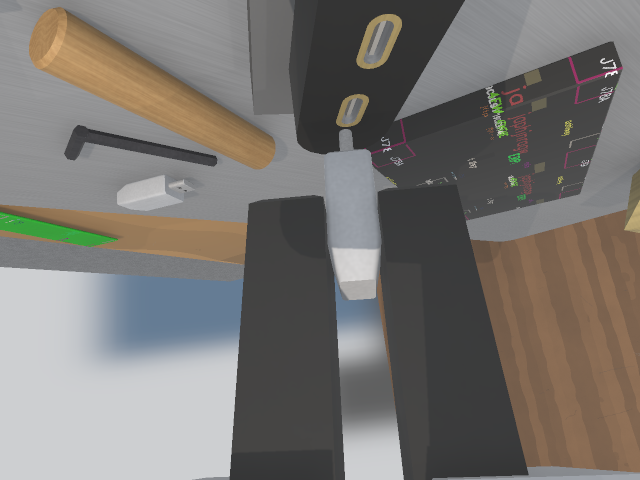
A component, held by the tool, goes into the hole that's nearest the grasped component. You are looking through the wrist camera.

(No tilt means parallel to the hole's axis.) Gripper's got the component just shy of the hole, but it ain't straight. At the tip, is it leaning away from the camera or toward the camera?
Away
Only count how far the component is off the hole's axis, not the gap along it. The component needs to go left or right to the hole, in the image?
Right
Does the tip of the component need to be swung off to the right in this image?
No.
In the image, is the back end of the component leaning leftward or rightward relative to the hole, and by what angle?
Leftward, 3°
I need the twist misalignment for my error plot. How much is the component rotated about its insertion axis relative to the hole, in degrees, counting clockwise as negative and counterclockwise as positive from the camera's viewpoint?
14°
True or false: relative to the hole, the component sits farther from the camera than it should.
True
